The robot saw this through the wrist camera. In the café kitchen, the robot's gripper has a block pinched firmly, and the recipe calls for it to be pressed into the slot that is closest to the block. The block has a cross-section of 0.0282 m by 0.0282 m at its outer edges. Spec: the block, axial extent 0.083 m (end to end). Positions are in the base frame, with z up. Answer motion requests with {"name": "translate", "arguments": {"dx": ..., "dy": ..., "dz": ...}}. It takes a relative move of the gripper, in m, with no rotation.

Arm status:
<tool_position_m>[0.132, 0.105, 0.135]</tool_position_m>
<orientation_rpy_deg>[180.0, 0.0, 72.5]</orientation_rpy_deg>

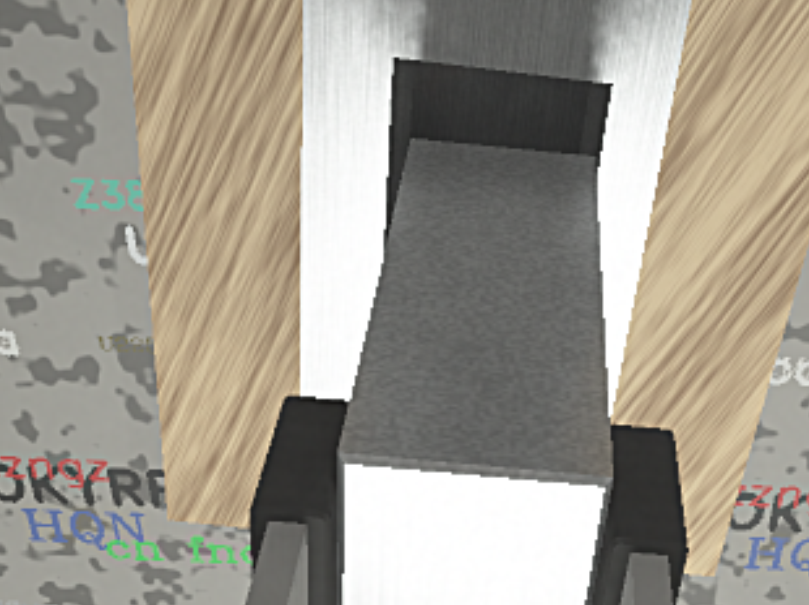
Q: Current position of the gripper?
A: [0.132, 0.105, 0.135]
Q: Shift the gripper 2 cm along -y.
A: {"name": "translate", "arguments": {"dx": 0.000, "dy": -0.020, "dz": 0.000}}
